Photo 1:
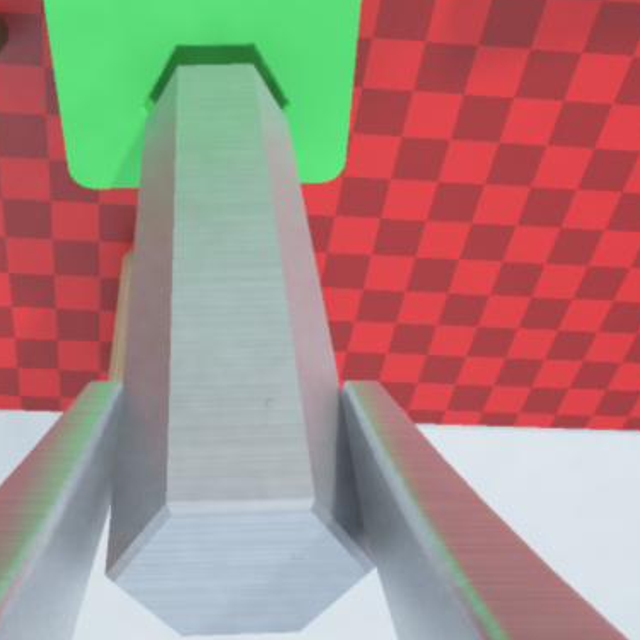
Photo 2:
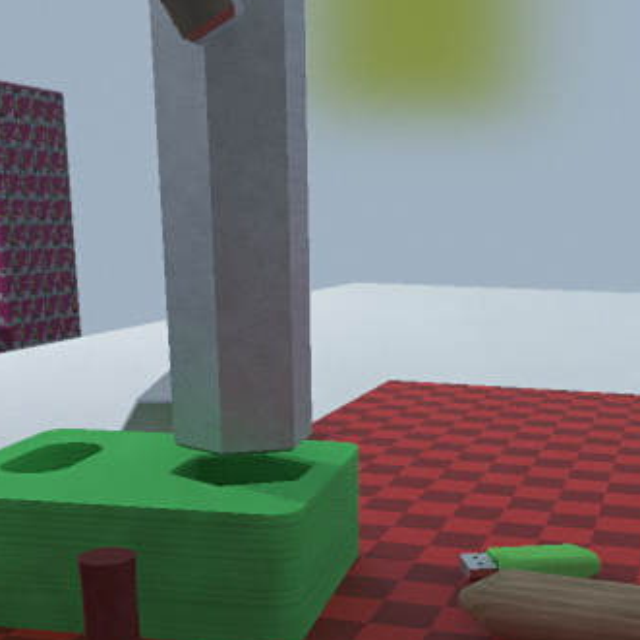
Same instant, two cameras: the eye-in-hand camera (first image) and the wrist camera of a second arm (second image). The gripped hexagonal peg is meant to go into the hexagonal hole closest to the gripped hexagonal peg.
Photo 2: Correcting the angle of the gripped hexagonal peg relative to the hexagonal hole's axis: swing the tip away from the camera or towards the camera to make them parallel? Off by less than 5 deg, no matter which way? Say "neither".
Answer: neither

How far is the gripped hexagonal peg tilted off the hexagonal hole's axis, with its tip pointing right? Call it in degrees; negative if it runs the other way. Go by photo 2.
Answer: 0

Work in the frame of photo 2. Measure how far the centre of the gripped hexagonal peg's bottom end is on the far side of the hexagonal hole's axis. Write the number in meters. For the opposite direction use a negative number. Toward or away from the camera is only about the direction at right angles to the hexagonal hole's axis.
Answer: -0.0001
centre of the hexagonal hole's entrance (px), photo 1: (215,106)
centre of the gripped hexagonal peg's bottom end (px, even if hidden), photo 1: (216,120)
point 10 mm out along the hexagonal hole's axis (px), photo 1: (216,122)
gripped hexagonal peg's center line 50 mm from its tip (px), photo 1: (221,221)
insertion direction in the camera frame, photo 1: [-0.03, -0.62, 0.79]
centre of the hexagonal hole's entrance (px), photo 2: (244,467)
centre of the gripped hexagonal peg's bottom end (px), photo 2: (245,441)
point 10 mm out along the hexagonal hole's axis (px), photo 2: (243,434)
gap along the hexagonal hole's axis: 0.0078 m
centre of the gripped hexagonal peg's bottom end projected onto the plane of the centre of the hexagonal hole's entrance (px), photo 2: (245,467)
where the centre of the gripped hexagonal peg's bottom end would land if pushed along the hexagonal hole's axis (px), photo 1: (215,107)
